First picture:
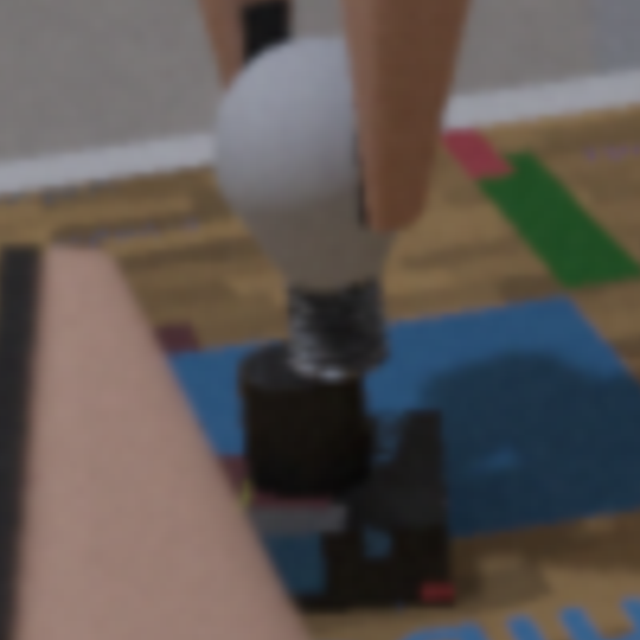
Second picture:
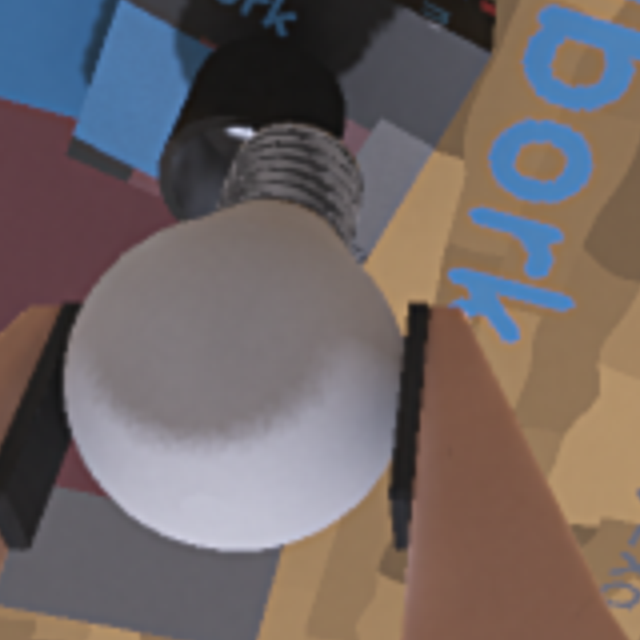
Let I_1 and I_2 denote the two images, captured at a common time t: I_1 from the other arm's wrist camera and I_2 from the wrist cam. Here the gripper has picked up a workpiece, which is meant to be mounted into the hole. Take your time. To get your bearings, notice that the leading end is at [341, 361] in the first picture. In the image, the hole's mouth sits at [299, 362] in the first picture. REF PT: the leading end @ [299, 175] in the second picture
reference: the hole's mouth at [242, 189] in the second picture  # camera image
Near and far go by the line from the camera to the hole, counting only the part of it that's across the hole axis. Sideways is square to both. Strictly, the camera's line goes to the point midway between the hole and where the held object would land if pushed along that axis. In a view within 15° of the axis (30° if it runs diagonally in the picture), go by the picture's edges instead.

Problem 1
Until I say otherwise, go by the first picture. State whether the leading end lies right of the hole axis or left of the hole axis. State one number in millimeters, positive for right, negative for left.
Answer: 5.8
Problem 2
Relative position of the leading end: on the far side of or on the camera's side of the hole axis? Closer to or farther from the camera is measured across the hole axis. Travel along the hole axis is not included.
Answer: Camera's side
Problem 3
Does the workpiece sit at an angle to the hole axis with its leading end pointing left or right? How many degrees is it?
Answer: Right, 0.7 deg
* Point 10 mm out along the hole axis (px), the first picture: [293, 296]
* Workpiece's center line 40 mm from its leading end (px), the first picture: [315, 85]
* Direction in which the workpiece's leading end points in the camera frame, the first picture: [0.11, 0.90, 0.42]
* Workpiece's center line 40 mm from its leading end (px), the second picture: [222, 457]
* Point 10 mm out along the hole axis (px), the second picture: [223, 245]
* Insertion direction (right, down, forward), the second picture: [0.03, -0.70, 0.71]
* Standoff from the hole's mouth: 1.6 mm
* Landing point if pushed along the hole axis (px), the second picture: [302, 167]
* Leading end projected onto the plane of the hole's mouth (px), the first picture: [341, 372]
